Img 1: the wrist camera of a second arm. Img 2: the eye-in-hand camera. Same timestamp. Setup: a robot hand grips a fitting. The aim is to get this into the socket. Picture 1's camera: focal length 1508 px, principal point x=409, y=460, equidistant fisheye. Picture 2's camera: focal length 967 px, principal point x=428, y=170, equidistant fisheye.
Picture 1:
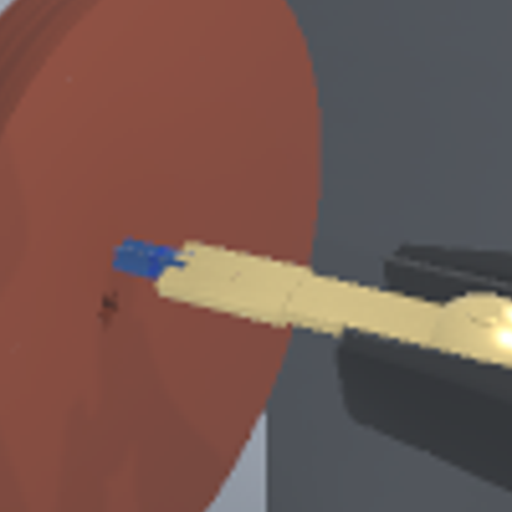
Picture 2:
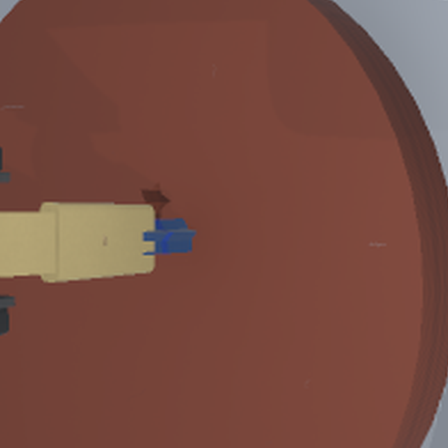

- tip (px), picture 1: x=121, y=255
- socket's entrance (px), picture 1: x=108, y=308
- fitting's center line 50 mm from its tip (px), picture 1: x=380, y=318
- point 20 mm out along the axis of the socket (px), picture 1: x=206, y=339
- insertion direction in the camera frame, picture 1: [-0.90, -0.30, 0.32]
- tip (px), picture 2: x=184, y=236
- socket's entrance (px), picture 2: x=154, y=201
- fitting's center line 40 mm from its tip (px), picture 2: x=24, y=243
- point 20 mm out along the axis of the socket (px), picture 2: x=76, y=200
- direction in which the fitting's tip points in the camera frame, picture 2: [0.35, 0.03, 0.94]
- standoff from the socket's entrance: 1 mm
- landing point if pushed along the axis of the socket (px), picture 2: x=186, y=236
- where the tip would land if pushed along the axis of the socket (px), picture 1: x=118, y=254

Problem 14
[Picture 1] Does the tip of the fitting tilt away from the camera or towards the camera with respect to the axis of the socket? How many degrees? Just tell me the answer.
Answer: away, 3°

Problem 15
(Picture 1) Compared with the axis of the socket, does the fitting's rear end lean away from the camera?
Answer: no

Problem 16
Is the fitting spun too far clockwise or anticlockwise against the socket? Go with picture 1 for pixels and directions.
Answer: anticlockwise

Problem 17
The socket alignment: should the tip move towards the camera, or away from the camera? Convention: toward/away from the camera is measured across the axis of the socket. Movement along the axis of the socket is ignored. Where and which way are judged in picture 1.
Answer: away

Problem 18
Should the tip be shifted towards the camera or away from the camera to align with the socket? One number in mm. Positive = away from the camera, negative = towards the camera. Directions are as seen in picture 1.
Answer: +2

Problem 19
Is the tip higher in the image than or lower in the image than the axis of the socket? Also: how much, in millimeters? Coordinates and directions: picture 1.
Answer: higher, 9 mm

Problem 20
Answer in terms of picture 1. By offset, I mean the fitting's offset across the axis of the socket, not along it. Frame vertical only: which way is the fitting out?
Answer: Toward the top

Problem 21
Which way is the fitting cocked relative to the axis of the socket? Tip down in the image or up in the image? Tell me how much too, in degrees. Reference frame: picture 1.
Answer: down, 2°

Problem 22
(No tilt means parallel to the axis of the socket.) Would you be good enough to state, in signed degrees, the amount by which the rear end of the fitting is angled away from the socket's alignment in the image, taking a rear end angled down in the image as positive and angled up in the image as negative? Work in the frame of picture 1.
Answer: -2°
